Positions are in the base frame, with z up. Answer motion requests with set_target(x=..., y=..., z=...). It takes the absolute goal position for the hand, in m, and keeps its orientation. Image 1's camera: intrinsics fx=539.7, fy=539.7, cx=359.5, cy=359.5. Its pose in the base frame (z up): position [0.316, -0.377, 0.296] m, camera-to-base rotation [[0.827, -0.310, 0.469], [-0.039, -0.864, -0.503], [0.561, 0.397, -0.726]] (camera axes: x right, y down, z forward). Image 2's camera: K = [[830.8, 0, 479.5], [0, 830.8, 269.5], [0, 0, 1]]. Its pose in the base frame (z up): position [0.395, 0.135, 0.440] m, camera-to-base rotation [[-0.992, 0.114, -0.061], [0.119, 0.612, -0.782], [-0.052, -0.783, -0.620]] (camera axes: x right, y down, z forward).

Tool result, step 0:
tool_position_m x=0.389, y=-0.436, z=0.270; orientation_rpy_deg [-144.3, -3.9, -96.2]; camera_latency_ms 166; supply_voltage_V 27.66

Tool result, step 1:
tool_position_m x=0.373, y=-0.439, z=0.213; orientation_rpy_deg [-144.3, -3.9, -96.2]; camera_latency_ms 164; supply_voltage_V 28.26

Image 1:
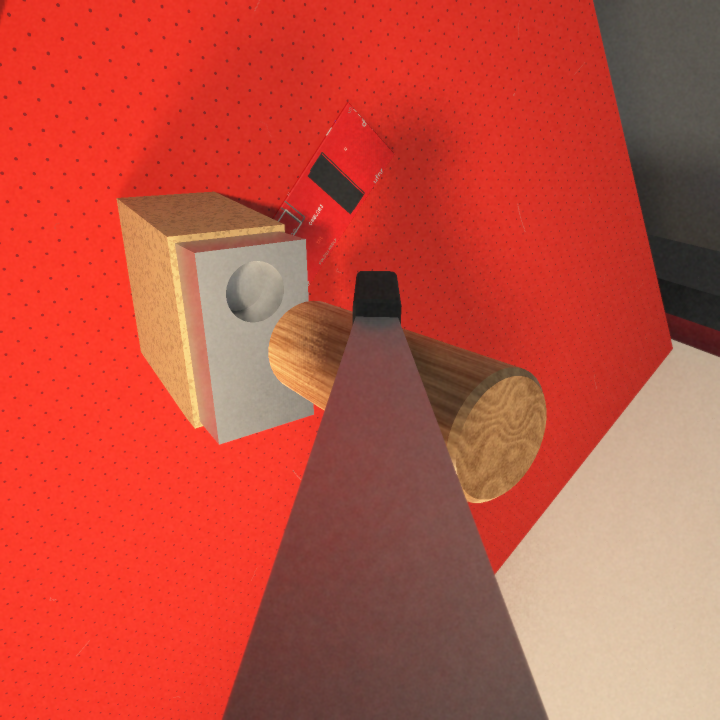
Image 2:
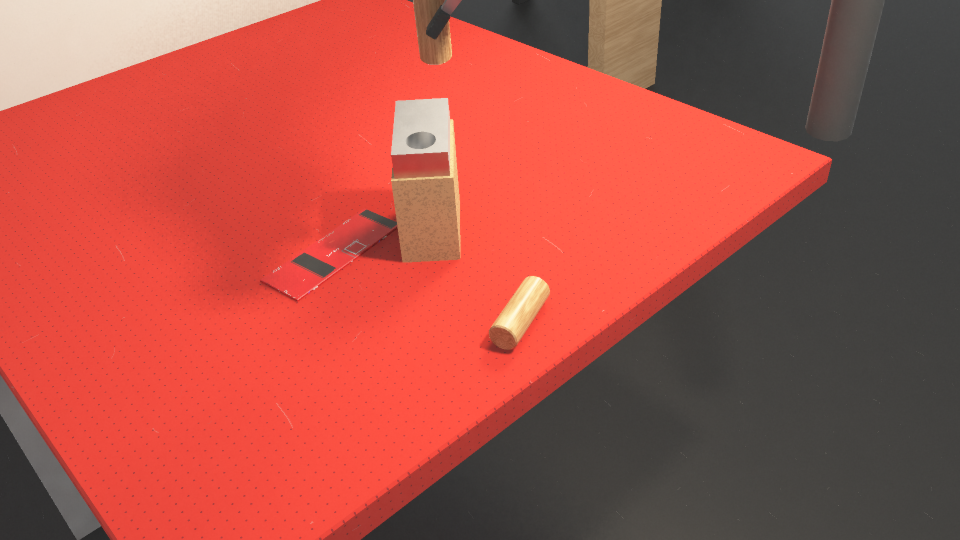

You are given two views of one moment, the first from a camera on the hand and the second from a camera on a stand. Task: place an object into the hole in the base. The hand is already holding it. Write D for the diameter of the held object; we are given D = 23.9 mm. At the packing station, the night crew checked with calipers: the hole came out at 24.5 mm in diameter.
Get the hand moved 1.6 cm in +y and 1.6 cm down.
set_target(x=0.373, y=-0.423, z=0.197)
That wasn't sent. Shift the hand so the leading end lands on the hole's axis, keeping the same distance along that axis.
set_target(x=0.391, y=-0.447, z=0.214)
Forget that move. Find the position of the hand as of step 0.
x=0.389, y=-0.436, z=0.270
